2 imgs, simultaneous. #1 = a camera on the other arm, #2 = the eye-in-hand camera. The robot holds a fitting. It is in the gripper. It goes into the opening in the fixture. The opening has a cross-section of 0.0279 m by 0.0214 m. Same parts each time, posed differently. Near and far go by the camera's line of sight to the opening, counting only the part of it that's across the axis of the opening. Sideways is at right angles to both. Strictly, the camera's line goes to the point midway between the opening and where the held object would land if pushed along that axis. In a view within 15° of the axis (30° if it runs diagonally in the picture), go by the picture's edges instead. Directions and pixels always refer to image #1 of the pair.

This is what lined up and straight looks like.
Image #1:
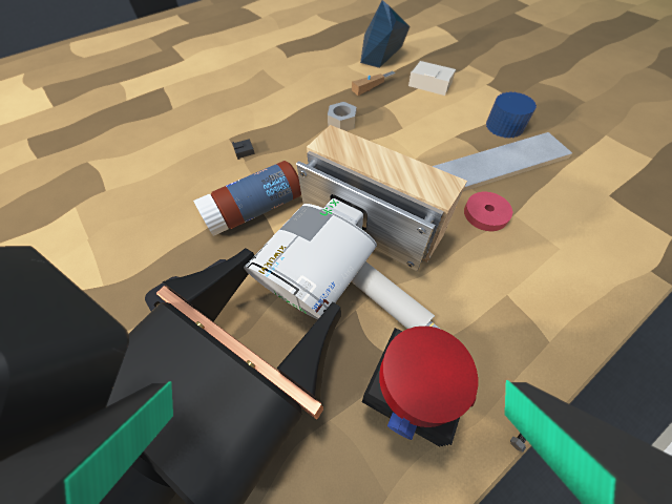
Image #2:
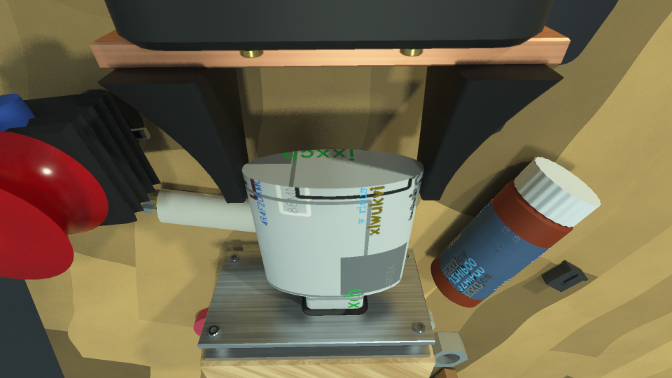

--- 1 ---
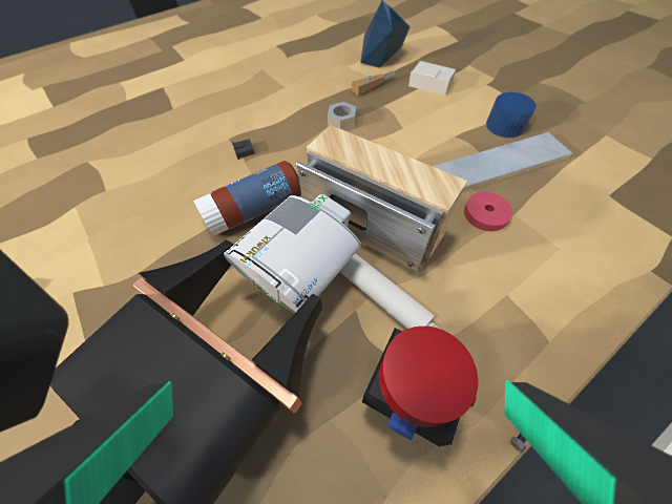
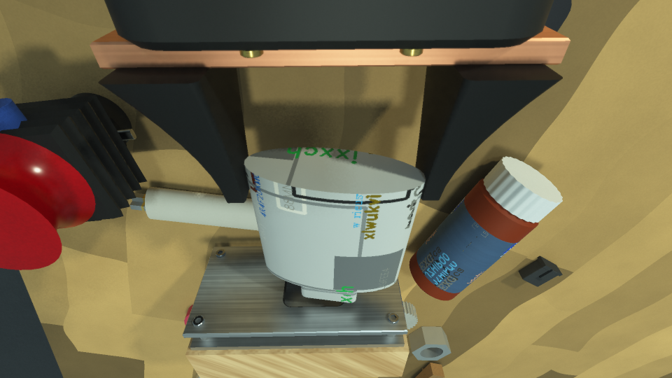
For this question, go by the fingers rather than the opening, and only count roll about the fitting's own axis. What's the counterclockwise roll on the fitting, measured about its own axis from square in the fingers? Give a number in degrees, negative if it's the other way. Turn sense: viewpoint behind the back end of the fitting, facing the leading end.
-8
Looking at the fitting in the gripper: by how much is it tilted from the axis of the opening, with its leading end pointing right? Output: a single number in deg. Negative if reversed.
3
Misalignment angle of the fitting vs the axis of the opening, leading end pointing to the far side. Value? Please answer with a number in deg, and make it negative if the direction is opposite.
3

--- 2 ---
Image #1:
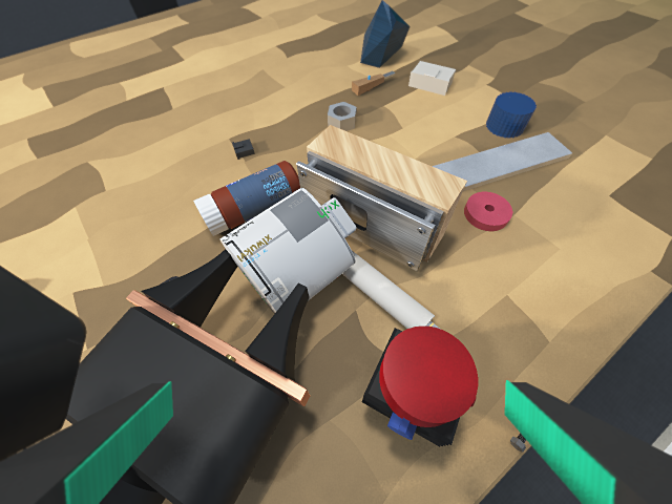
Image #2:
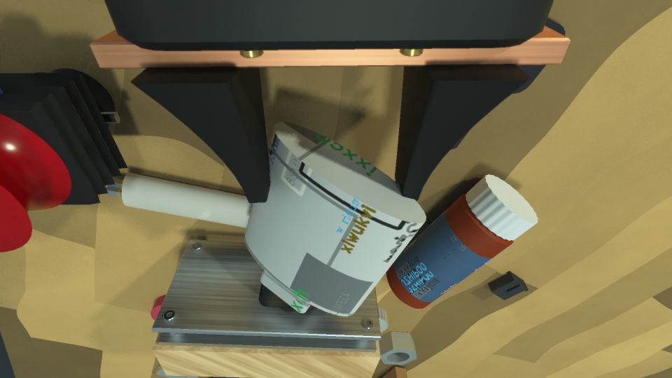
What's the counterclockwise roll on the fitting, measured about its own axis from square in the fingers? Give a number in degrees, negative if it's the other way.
-31
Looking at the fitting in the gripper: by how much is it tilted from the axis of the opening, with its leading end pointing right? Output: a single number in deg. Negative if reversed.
13
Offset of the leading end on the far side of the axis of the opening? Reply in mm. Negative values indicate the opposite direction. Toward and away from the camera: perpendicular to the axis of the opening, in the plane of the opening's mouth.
-4.1

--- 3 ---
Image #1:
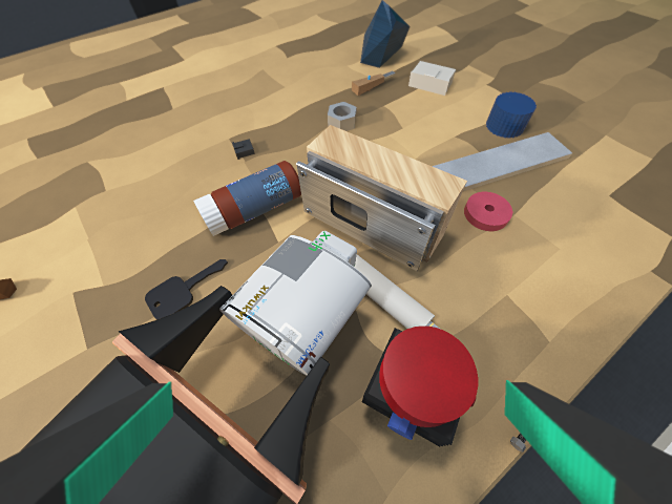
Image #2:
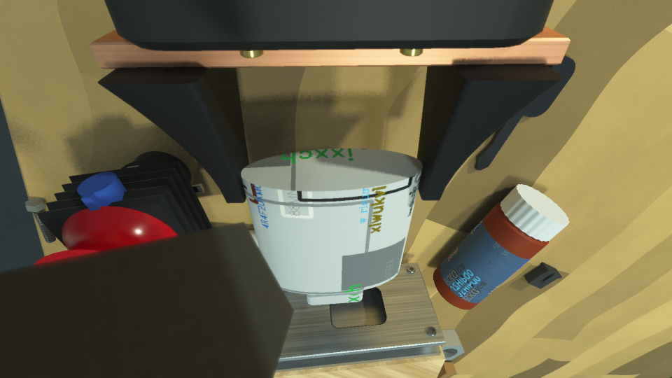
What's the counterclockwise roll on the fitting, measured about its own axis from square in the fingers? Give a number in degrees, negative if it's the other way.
4
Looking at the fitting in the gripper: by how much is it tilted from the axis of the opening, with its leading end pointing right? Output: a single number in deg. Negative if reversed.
1
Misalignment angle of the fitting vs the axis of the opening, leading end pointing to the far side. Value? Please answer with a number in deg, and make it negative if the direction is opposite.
2
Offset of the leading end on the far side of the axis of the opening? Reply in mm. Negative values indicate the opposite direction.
-10.4

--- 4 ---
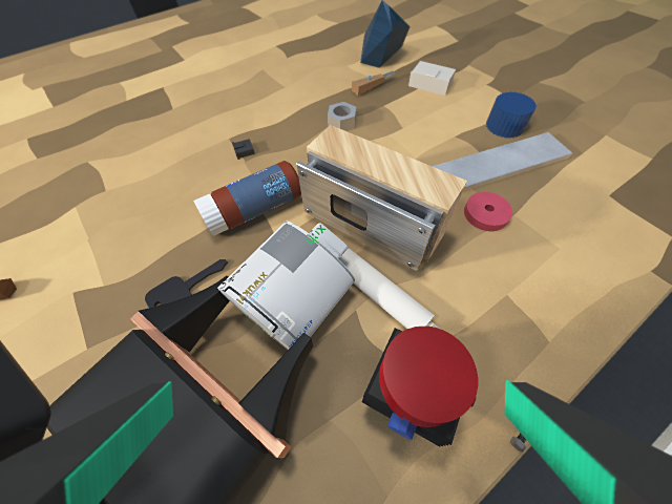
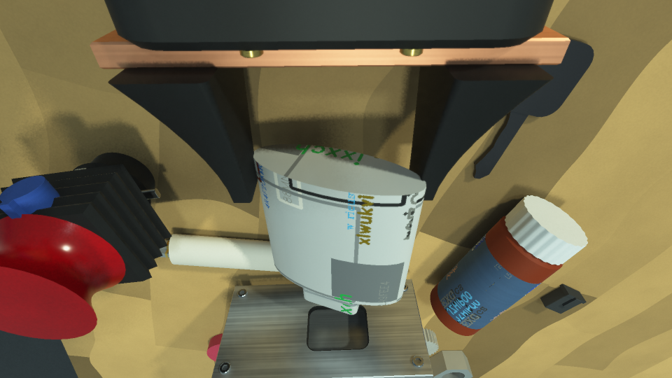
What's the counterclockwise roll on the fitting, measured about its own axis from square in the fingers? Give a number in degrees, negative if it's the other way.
-20
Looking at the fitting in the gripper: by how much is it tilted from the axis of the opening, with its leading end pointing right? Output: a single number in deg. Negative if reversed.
2
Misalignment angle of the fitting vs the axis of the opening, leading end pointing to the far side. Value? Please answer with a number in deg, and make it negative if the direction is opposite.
-1
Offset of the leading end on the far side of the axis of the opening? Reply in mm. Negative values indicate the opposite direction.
5.3

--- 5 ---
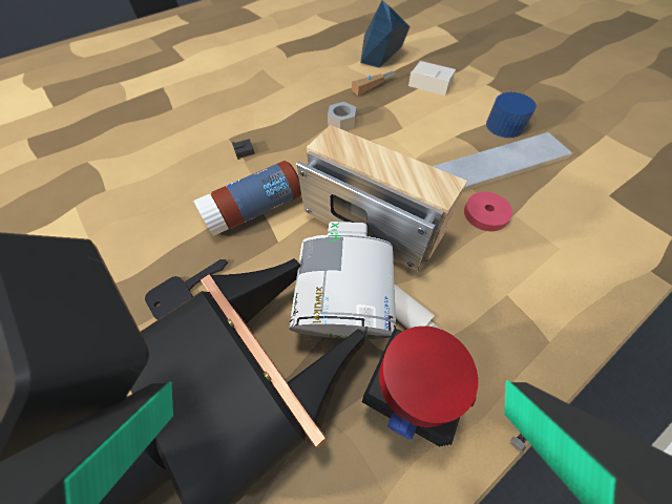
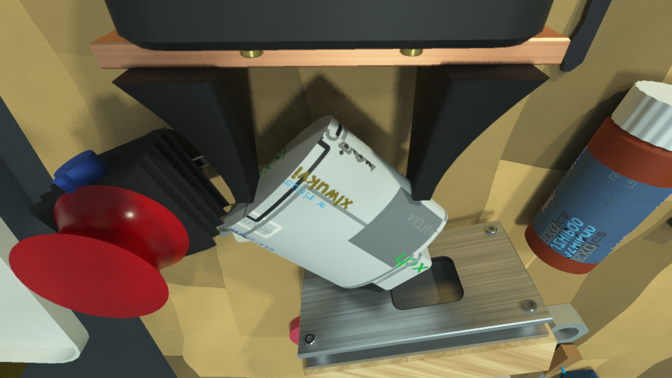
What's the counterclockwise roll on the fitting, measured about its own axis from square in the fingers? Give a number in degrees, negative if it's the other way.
1
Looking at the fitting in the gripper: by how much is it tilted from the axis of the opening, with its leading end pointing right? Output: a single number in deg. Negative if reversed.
-27
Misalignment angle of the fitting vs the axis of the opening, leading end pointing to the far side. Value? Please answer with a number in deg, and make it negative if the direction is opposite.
14
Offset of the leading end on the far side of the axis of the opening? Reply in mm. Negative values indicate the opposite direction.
2.6
